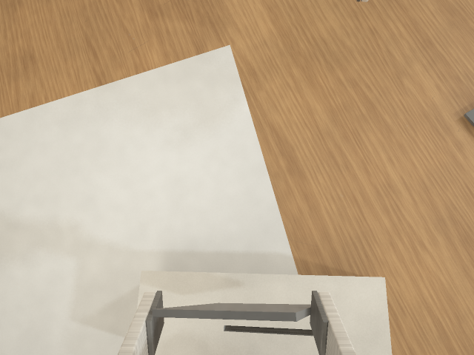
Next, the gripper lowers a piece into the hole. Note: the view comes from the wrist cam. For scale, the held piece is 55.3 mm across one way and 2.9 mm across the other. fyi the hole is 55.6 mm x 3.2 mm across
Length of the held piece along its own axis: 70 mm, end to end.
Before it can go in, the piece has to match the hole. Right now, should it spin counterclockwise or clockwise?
clockwise
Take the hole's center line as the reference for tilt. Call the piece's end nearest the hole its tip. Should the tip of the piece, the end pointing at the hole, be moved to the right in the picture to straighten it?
No
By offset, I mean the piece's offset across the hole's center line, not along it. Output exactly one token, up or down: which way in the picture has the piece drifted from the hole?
up
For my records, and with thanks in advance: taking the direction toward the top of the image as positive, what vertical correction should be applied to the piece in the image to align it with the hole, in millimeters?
-14 mm
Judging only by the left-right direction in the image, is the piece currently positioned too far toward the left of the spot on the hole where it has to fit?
Yes
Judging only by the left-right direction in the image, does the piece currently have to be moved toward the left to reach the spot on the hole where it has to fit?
No
